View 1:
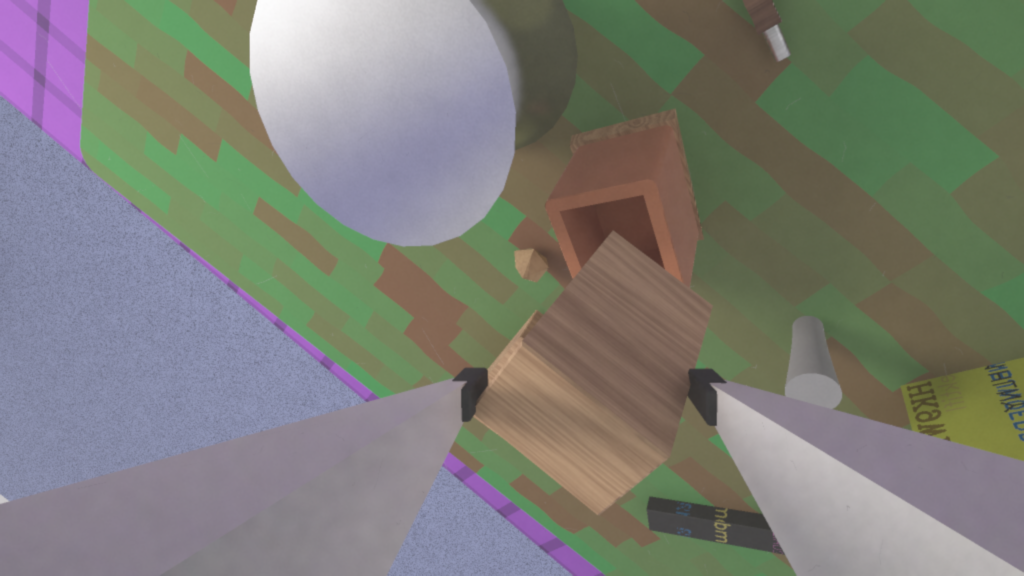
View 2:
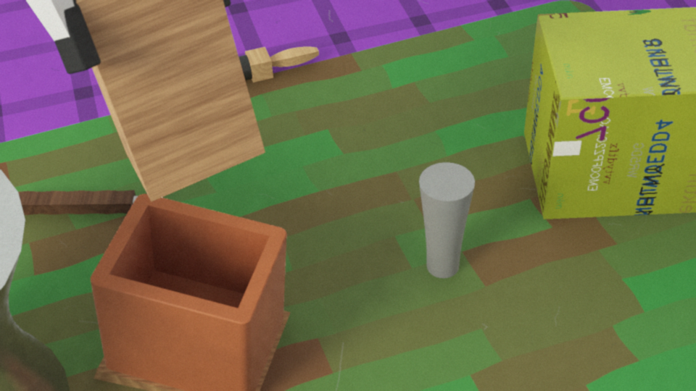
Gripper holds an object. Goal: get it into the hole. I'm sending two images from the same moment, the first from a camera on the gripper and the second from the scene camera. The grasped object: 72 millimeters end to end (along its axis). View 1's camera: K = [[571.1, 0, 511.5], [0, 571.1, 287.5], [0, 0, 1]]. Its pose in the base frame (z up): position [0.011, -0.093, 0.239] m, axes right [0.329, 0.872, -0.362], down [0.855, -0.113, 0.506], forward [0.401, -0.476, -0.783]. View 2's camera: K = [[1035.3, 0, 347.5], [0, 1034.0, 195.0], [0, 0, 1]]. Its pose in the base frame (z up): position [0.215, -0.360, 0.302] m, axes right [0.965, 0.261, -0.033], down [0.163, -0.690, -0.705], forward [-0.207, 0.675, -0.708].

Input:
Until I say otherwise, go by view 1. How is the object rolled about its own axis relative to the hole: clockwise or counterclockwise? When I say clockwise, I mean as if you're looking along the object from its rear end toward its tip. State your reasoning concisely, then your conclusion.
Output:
Across its tip, its midline runs from (592, 260) to (684, 330)
Matched to the hole, that would run from (625, 242) to (649, 345)
So it's rolled about 41° counterclockwise
Answer: counterclockwise

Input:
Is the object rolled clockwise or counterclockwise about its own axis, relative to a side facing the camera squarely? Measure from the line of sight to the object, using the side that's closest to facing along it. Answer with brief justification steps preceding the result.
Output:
Across its tip, its midline runs from (592, 260) to (684, 330)
Square to the camera, that would run from (587, 268) to (690, 323)
So it's rolled about 11° clockwise
Answer: clockwise

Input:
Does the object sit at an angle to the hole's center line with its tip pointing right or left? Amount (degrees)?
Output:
right, 7°

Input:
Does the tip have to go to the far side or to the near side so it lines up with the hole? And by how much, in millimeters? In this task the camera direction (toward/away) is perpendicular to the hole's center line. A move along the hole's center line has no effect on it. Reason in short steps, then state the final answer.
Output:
View 1: tip at (637, 295), hole at (616, 253)
View 2: tip at (195, 154), hole at (191, 254)
Let g be the gap along the axis, d the offset away from view 1's camera, and s the offset to the right in view 1
s ≈ 11.0 mm
In view 1 it looks 10.6 mm out along the axis: 0.58 g + 0.82 d - 0.04 s = 10.6
In view 2 it looks 31.3 mm out along the axis: 0.64 g - 0.61 d + 0.46 s = 31.3
Solving: g = 32.2 mm, d = -9.3 mm
Answer: far side, 9.3 mm

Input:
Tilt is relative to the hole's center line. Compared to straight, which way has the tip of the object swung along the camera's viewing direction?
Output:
Away from the camera

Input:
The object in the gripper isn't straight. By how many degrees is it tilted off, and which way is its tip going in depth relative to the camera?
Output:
11°, tip away from the camera

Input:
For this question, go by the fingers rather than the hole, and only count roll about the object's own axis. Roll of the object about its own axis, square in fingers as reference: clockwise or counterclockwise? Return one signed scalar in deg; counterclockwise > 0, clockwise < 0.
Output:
-35
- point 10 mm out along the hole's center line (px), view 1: (611, 268)
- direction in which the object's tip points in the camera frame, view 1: [0.41, -0.40, 0.82]
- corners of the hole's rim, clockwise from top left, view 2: (147, 205), (269, 236), (238, 308), (109, 274)
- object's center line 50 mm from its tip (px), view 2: (150, 23)
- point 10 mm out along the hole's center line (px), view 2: (189, 234)
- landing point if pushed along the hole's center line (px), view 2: (198, 222)
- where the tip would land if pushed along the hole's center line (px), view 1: (652, 241)

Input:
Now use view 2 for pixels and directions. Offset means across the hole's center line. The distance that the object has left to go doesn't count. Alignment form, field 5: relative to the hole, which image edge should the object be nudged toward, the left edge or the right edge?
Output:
Left edge

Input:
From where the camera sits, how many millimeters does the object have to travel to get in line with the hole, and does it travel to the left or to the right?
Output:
3.1 mm, to the left

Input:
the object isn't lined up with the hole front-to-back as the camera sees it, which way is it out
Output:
back, away from the camera
